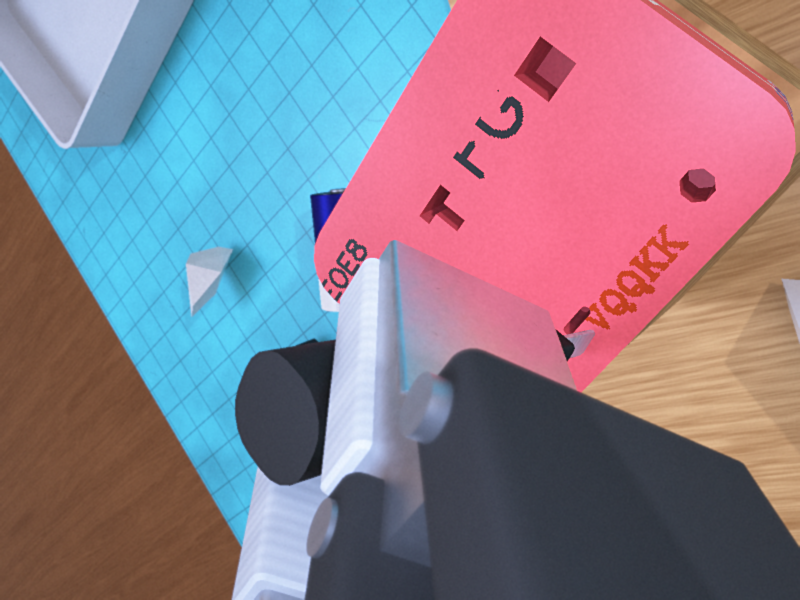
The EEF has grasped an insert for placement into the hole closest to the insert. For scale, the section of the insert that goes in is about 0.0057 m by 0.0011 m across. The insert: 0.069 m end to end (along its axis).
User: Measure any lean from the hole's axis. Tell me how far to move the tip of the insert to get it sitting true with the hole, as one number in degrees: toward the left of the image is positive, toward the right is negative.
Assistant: 18°

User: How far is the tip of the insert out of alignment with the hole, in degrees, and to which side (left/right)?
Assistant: 18 degrees, right

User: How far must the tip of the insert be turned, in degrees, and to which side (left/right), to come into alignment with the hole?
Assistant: 18 degrees, left

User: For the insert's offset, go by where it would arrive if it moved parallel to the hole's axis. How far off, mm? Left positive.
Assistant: -2.2 mm

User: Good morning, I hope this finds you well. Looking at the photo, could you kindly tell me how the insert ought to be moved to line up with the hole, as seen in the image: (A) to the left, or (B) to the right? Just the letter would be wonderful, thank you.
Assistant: A

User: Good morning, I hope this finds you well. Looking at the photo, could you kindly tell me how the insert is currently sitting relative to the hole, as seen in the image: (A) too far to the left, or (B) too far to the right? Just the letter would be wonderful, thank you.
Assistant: B

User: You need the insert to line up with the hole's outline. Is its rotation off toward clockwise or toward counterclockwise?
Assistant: It's off toward counterclockwise.

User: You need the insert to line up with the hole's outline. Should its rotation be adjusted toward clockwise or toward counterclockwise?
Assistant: It should be adjusted toward clockwise.

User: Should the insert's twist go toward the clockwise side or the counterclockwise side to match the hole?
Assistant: clockwise

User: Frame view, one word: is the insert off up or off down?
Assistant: down

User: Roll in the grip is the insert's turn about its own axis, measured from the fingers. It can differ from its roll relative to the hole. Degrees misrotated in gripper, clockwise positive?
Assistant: -9°

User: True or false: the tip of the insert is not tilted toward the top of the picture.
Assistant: True
